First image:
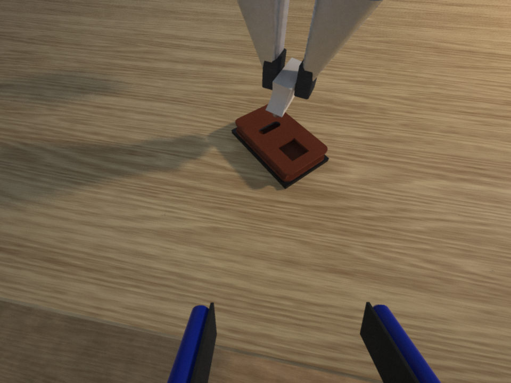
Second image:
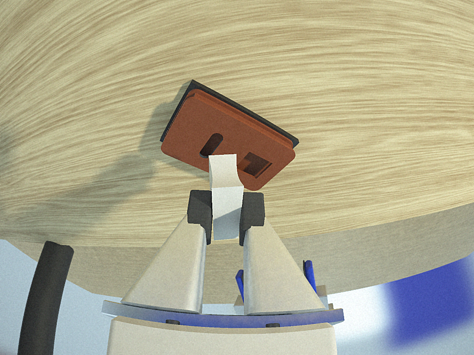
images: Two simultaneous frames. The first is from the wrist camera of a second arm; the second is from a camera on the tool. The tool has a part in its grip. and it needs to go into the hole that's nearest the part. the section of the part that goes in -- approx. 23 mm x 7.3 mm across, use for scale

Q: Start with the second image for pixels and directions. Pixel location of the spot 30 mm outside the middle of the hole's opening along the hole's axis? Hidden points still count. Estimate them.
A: (206, 182)
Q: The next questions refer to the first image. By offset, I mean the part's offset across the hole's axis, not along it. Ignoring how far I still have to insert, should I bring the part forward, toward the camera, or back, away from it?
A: I should bring it back.
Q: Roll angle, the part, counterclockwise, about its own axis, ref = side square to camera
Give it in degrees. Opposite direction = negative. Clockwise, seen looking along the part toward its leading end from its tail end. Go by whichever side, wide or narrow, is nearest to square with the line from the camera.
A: -9
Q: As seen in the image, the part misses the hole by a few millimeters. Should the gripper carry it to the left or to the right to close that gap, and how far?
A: To the left, 6.8 mm
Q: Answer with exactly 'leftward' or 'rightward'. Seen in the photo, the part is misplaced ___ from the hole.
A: rightward
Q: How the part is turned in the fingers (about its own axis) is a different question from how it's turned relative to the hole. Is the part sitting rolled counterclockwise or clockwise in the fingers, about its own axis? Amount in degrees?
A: 0°
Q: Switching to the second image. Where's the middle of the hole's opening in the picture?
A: (210, 146)
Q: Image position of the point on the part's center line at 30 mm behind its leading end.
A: (226, 215)
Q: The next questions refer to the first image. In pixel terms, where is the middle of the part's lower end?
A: (279, 110)
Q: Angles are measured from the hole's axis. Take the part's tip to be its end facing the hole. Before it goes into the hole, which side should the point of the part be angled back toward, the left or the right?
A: It should be angled back toward the right.
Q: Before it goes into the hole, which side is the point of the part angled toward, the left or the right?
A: It's angled toward the left.
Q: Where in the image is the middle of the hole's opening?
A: (269, 127)
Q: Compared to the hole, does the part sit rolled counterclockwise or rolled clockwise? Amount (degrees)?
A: counterclockwise, 30°
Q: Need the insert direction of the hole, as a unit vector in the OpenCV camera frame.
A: [-0.01, 0.52, 0.86]
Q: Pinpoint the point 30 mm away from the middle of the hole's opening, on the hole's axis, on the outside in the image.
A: (272, 98)
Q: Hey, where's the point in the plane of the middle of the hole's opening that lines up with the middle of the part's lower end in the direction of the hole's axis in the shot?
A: (276, 130)
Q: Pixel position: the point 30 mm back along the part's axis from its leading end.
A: (291, 73)
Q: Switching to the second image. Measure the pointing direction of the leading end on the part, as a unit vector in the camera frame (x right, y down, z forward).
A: [-0.15, -0.69, 0.70]
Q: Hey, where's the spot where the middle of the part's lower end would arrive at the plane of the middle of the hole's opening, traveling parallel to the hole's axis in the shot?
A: (222, 147)
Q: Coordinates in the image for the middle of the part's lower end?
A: (220, 172)
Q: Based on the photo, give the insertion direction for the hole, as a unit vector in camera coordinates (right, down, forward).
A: [0.00, -0.75, 0.66]
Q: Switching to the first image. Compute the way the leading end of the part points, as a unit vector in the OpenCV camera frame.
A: [-0.17, 0.52, 0.84]
